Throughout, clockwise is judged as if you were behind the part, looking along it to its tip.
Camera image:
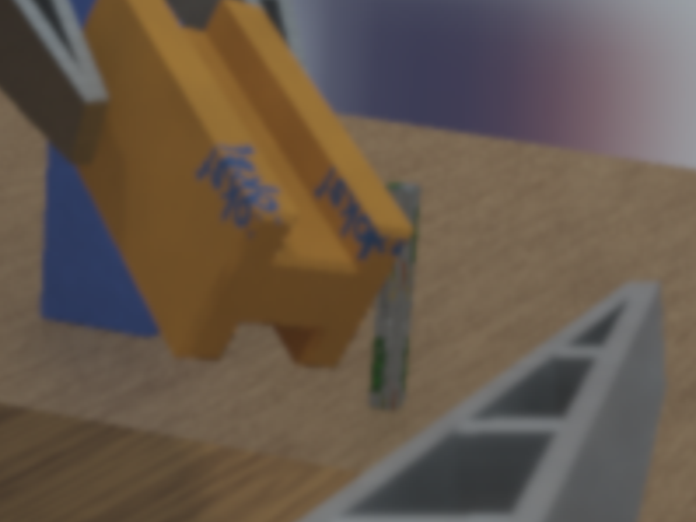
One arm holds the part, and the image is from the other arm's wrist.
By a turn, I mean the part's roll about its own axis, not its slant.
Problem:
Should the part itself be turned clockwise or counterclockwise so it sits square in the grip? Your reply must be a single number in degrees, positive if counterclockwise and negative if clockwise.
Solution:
-13
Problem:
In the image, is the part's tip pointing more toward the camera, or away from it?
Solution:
toward
